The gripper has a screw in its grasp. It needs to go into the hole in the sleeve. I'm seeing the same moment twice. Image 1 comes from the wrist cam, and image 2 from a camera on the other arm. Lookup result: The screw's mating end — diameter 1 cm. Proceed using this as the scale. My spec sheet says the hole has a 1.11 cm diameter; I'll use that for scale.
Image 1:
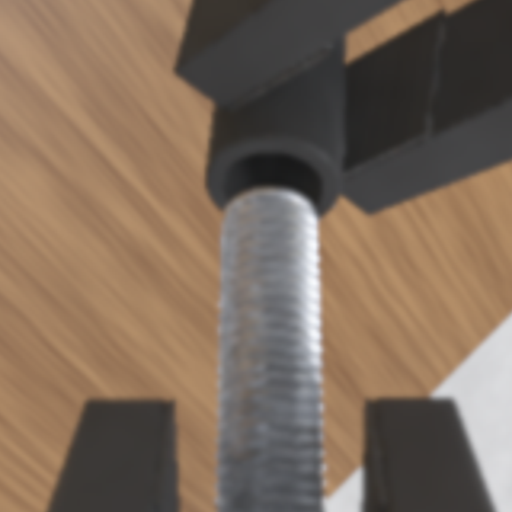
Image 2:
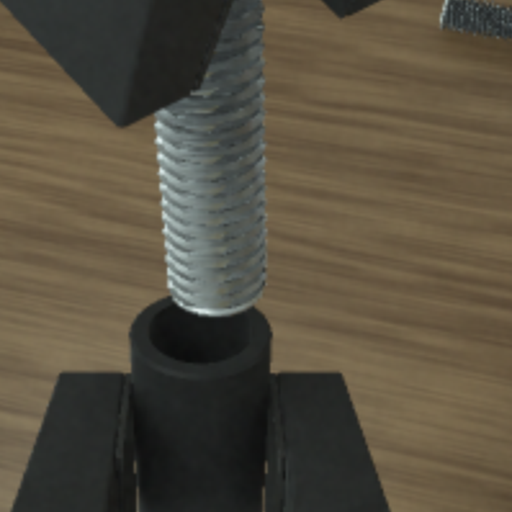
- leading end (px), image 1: [269, 218]
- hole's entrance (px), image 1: [272, 187]
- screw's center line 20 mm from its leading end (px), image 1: [269, 377]
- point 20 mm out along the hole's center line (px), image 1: [261, 335]
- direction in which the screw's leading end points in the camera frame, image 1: [0.00, -0.80, 0.60]
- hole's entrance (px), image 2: [200, 330]
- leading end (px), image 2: [217, 287]
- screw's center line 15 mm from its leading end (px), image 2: [211, 157]
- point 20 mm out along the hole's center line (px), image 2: [200, 160]
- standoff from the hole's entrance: 6.7 mm
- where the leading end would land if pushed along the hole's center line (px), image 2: [217, 340]
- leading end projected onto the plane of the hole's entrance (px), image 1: [272, 171]
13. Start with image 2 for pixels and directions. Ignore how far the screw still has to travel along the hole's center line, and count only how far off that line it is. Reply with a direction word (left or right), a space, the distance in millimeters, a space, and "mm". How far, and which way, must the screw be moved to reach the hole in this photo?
left 1.7 mm
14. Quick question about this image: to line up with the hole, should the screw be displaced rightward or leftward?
It should be displaced leftward.
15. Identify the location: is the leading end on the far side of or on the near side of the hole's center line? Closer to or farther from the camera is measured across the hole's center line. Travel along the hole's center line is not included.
near side
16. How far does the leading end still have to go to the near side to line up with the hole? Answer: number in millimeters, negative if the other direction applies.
-1.7
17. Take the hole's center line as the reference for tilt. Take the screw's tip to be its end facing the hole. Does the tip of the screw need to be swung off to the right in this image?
No.
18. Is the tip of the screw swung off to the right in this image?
Yes.
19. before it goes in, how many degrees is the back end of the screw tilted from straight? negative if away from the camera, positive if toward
+2.4°
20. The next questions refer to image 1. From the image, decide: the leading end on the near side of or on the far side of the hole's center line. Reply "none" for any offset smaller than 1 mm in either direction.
near side
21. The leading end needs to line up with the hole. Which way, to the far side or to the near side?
far side
